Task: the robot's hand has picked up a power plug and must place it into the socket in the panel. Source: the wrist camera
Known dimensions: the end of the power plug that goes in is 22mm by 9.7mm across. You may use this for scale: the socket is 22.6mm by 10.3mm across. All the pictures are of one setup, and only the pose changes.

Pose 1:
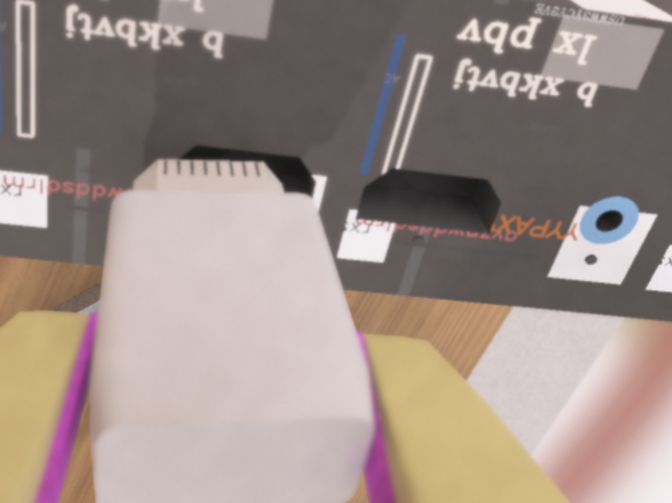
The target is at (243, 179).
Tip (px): (208, 187)

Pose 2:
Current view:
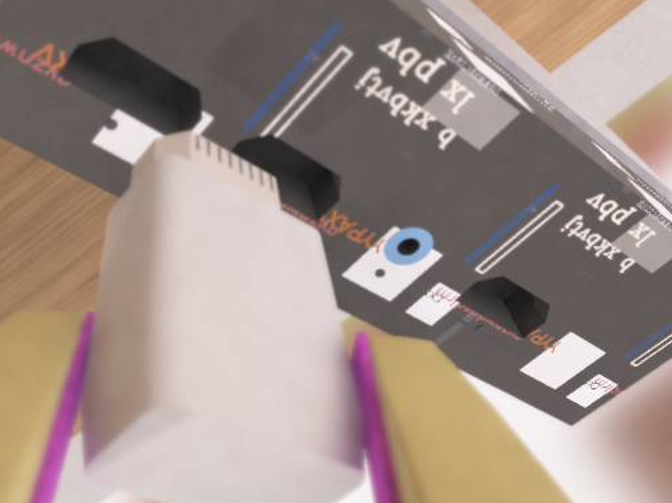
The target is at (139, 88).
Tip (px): (214, 175)

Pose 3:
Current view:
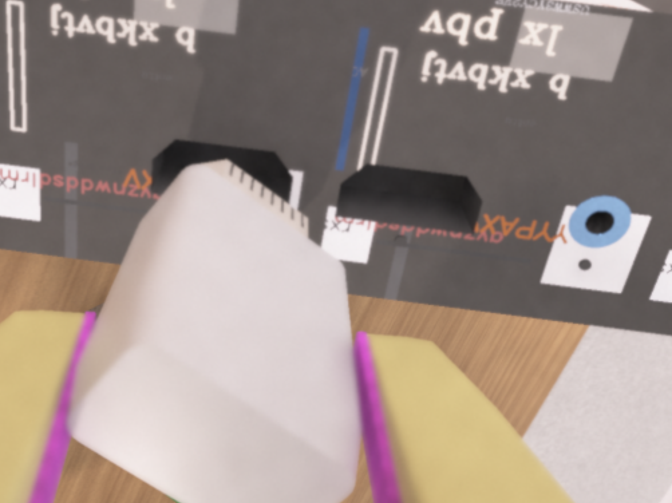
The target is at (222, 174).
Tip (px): (248, 210)

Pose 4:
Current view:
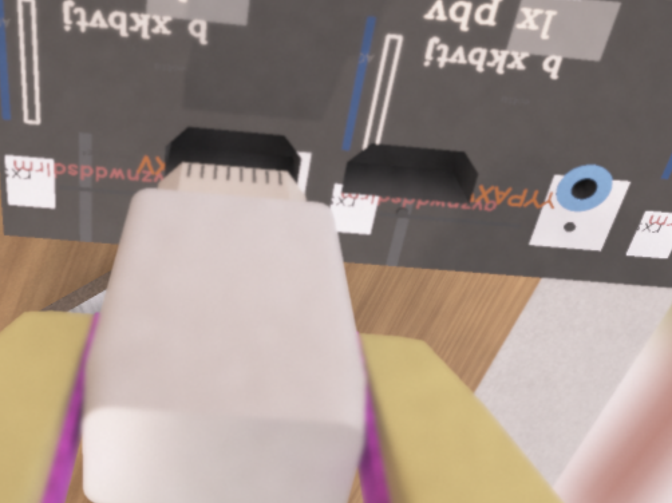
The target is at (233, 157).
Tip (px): (232, 193)

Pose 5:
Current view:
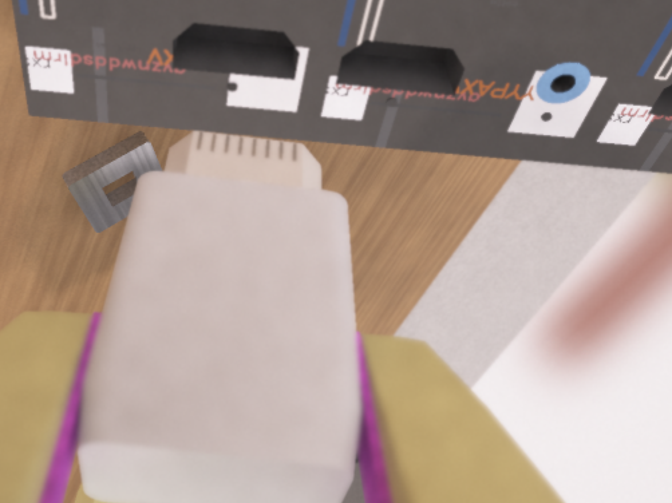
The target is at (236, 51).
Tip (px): (244, 160)

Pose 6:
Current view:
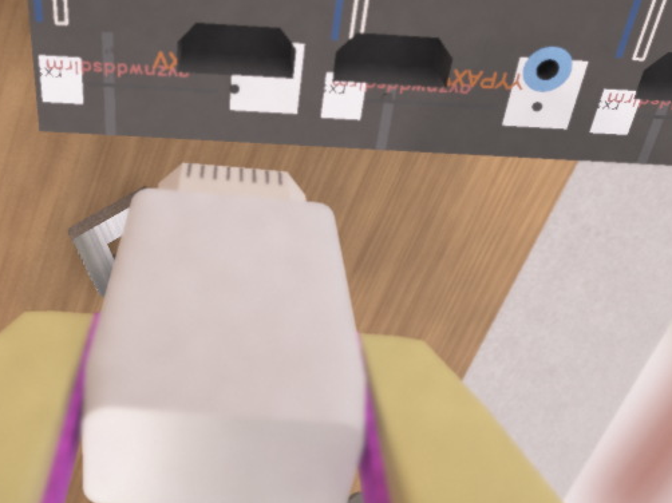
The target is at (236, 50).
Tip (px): (232, 193)

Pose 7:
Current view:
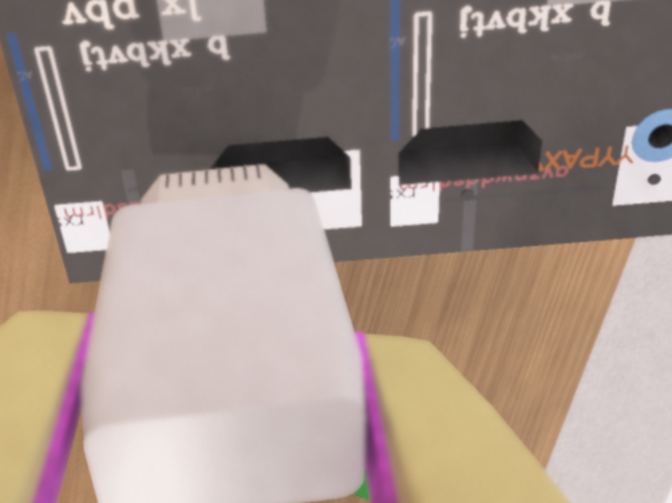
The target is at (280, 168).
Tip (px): (215, 196)

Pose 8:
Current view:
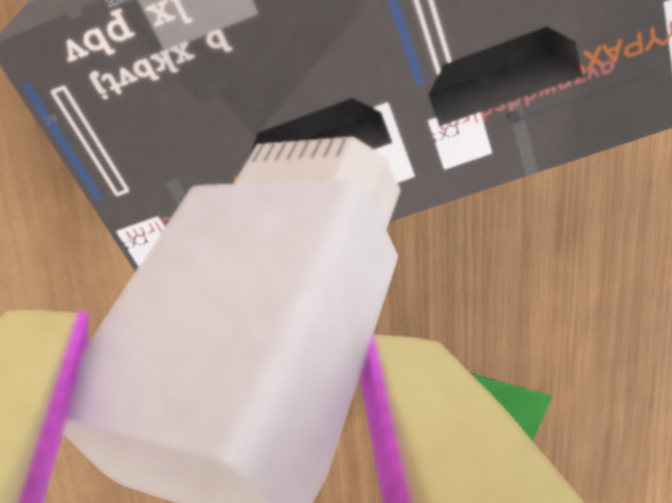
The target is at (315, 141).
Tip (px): (316, 165)
